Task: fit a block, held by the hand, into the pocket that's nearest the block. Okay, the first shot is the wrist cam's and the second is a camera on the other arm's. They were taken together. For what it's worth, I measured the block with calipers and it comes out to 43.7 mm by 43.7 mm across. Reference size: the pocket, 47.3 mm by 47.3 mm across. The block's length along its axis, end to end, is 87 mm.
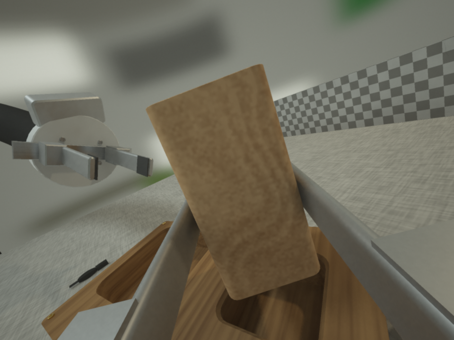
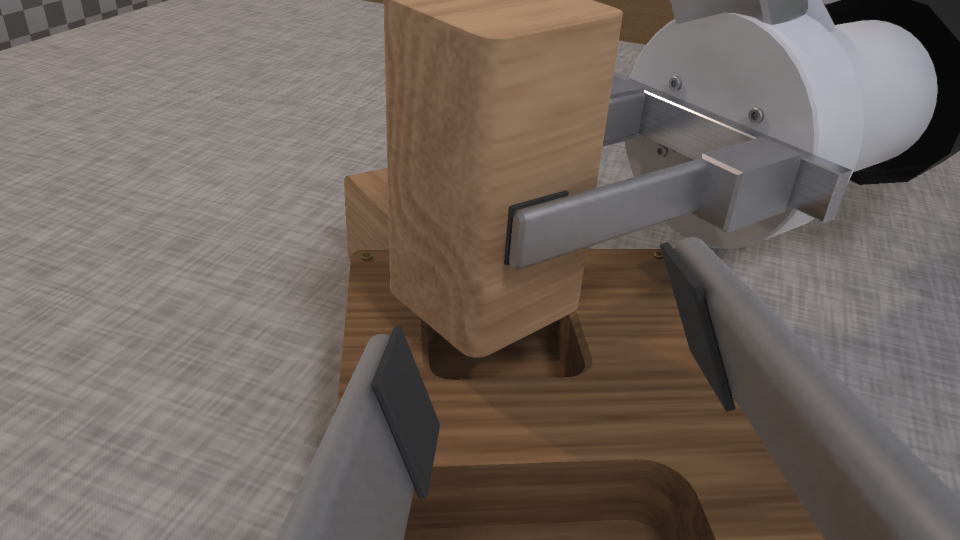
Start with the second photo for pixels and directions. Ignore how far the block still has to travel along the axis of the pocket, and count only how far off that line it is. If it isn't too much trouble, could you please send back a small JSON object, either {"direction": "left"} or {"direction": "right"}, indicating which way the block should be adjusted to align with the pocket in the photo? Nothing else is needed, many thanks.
{"direction": "right"}
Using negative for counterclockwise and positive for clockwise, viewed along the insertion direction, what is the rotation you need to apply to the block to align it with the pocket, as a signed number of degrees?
+34°
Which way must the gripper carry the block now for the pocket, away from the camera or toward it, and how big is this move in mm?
Away from the camera, 4.0 mm.
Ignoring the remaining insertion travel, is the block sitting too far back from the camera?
No.
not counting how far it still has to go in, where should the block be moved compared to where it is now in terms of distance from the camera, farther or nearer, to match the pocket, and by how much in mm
farther, 4.0 mm
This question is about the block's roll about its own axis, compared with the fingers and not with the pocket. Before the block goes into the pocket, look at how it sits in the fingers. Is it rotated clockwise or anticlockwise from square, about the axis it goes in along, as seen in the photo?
It's rotated anticlockwise from square.
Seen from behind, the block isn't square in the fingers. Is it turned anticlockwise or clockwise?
anticlockwise
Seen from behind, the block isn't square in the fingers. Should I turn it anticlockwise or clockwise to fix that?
clockwise
